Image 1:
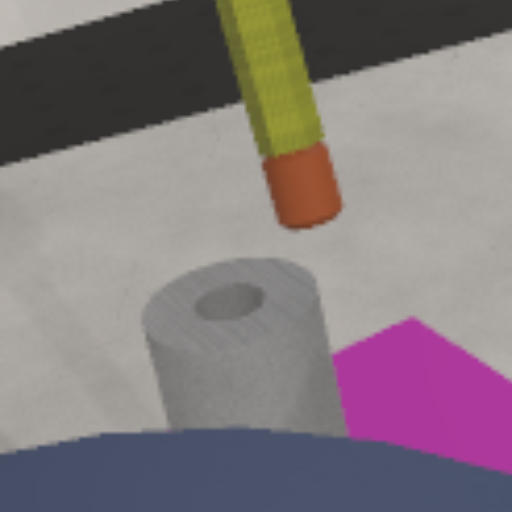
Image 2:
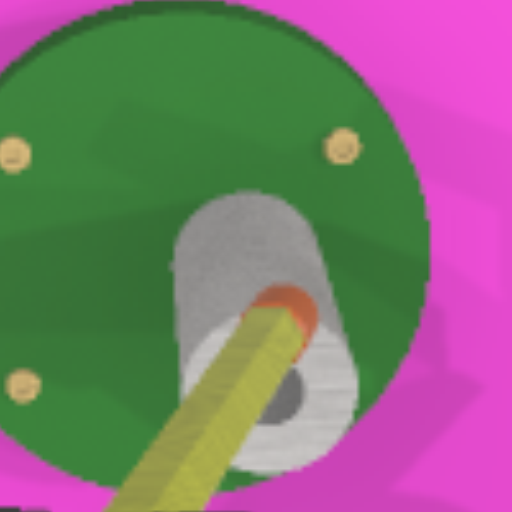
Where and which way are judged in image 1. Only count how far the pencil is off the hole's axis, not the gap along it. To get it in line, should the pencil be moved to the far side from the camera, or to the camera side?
To the camera side, 3.8 mm.

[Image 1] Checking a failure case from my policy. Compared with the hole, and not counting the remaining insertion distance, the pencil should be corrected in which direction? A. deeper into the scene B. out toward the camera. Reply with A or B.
B

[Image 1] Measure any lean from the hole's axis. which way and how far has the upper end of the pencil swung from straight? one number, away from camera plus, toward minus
+15°

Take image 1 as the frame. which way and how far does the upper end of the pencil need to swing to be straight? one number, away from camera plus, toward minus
-15°

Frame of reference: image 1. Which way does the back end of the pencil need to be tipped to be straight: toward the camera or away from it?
The back end needs to be tipped toward the camera.

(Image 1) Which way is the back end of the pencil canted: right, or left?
It's canted left.

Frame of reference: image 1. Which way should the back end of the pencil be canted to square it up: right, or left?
It should be canted right.

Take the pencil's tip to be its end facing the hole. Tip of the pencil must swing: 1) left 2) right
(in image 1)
1

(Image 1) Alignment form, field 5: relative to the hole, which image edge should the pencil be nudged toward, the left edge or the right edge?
Left edge

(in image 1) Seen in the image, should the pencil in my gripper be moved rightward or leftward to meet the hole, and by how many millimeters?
Leftward, 12.1 mm

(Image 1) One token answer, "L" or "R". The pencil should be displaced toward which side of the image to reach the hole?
L
